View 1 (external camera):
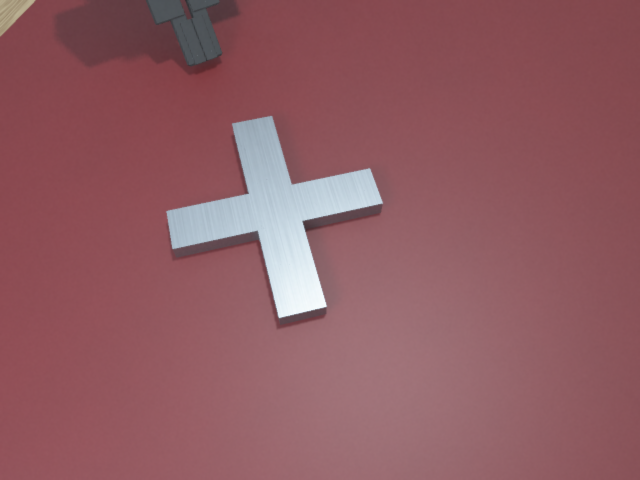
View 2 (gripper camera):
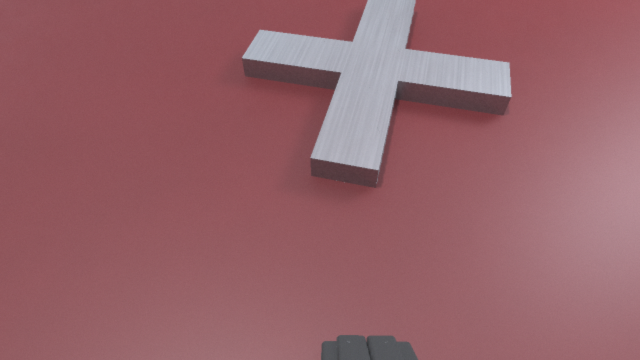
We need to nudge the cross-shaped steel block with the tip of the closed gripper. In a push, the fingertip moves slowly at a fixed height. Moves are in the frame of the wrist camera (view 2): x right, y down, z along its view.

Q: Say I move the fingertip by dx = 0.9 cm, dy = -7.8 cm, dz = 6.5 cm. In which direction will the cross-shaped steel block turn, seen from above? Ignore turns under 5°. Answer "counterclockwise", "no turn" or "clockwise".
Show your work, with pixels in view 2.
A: The push goes from [365, 354] to [370, 131].
In view 2, it goes mostly up.
The center of mass is at [373, 69].
The push's line passes through the center of mass.
Pushing up, through the center of mass, slides it with almost no turn.
Answer: no turn

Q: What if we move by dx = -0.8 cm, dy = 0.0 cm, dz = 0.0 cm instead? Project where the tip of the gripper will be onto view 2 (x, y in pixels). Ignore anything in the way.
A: [342, 354]
